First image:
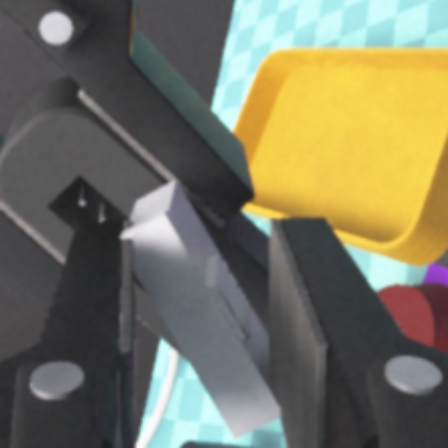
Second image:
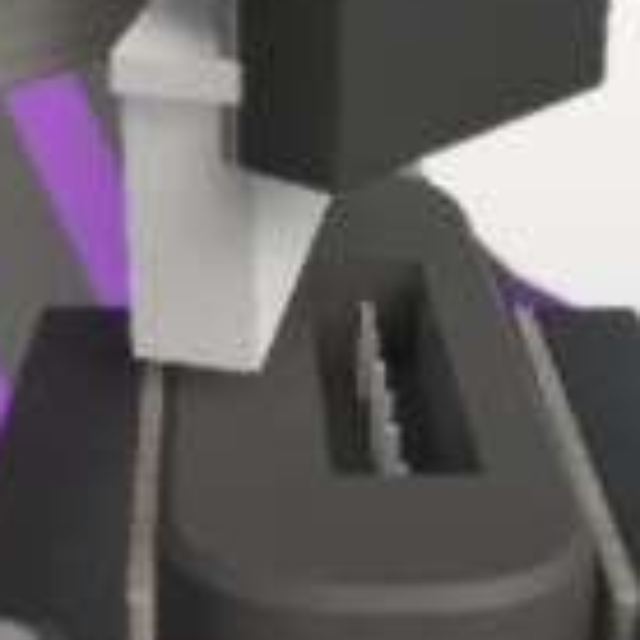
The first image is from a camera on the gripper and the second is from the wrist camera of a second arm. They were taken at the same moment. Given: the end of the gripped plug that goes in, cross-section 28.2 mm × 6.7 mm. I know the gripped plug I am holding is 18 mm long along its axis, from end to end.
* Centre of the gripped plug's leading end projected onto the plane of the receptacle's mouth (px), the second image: (258, 295)
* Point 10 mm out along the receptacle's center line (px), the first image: (131, 287)
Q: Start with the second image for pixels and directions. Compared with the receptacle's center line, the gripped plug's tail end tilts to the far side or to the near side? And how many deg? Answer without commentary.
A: 10° to the near side
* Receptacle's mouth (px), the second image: (381, 353)
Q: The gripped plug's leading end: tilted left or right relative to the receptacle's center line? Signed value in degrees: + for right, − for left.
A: +1
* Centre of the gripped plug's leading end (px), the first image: (205, 271)
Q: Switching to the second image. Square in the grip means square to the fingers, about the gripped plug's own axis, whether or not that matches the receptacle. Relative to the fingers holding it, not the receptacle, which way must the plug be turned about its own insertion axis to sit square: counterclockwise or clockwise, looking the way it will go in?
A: Clockwise
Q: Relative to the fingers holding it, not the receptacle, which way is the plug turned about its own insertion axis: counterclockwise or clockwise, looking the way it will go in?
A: Counterclockwise
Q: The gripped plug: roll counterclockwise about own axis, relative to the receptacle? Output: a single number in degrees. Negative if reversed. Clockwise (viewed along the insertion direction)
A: -15
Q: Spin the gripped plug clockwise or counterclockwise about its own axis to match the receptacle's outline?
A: Counterclockwise
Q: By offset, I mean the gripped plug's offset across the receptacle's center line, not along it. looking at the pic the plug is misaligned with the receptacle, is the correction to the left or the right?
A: to the right
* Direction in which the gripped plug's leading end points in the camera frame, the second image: [0.02, 0.94, 0.35]
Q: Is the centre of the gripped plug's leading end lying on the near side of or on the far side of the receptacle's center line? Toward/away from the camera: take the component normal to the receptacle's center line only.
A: Far side
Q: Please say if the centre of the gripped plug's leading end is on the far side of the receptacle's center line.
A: Yes
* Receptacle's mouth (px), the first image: (132, 251)
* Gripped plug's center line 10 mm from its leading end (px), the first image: (202, 300)
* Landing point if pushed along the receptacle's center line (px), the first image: (203, 258)
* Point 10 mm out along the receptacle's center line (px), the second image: (384, 178)
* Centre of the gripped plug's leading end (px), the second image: (258, 235)
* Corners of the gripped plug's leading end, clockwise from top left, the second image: (258, 125), (358, 134), (257, 376), (134, 360)
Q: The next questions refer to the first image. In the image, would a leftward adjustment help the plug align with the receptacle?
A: Yes
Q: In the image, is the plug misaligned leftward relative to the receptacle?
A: No
